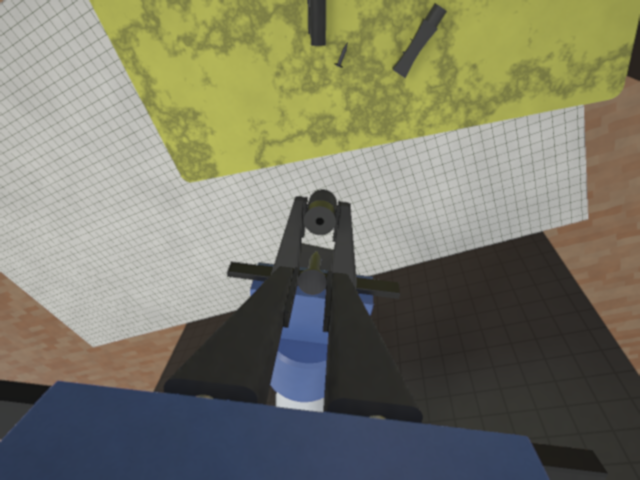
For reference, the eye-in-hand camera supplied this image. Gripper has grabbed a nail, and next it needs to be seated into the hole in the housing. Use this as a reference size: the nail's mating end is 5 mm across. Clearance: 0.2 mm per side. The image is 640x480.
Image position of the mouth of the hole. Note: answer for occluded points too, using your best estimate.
[319, 221]

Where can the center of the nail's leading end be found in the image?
[316, 252]

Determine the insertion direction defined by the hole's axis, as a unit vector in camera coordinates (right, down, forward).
[0.07, -0.47, 0.88]

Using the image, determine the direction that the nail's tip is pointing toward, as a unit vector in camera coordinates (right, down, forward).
[0.06, -0.41, 0.91]

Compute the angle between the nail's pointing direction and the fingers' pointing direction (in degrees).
0.0°

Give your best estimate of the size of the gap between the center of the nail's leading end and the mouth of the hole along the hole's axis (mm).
55.0 mm

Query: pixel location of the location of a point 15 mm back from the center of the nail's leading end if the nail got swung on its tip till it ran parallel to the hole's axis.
[313, 270]

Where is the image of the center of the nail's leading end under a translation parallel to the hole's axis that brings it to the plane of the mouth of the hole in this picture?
[323, 204]

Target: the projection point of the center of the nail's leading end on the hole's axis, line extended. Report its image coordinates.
[311, 272]

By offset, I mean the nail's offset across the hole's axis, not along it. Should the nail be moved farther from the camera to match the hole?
Yes

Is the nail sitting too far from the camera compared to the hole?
No

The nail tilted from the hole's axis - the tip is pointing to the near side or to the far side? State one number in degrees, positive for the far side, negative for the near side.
3.8

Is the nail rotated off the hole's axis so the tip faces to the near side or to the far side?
far side
